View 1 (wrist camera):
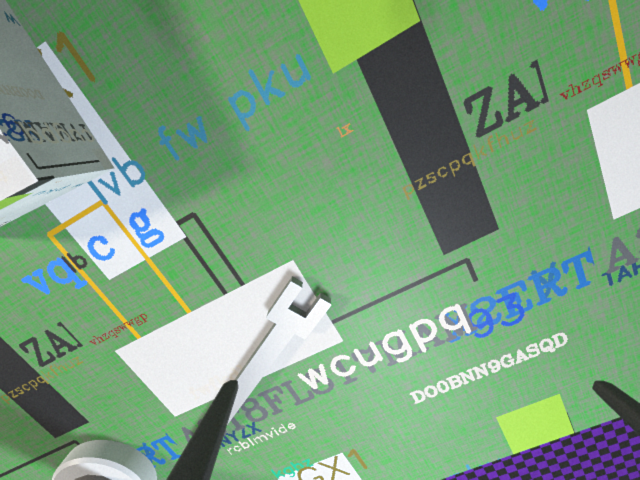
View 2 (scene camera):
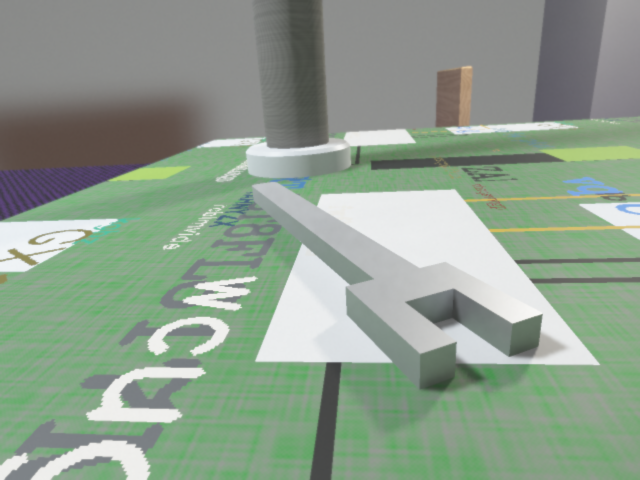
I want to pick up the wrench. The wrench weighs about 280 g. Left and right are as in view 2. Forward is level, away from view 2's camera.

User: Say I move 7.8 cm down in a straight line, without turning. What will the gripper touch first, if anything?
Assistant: Nothing
